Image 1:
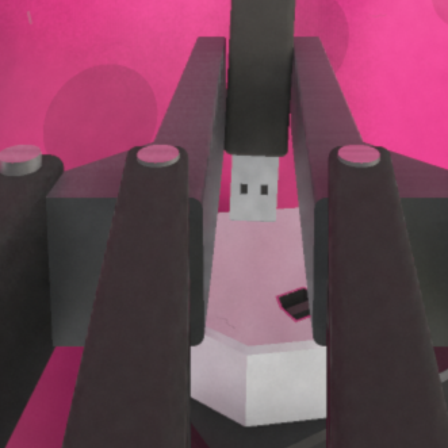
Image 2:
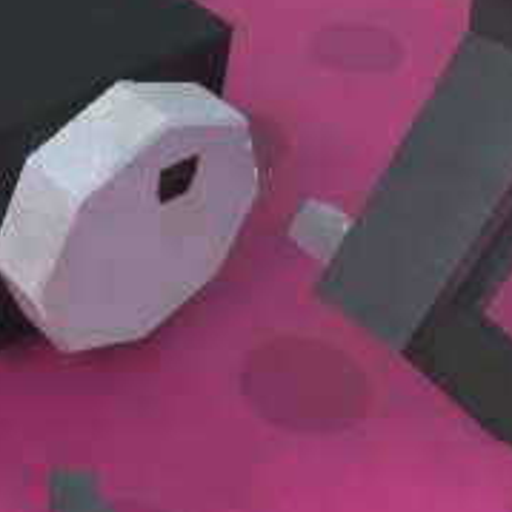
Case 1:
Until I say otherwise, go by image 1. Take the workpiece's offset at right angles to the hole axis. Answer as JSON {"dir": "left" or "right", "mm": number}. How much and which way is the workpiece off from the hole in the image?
{"dir": "left", "mm": 9.6}
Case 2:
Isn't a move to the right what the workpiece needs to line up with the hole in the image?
Yes
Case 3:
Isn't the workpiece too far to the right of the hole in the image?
No
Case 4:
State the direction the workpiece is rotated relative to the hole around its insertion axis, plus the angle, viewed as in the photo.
clockwise, 32°
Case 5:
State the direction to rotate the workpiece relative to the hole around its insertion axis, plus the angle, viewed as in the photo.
counterclockwise, 32°
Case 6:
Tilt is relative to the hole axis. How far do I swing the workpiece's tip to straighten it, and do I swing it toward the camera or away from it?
4°, away from the camera
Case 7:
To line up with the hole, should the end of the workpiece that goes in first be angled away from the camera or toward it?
away
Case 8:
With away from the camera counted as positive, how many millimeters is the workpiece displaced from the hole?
-6.4 mm
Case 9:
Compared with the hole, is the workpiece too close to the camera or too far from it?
Too close
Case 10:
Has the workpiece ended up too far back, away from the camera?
No
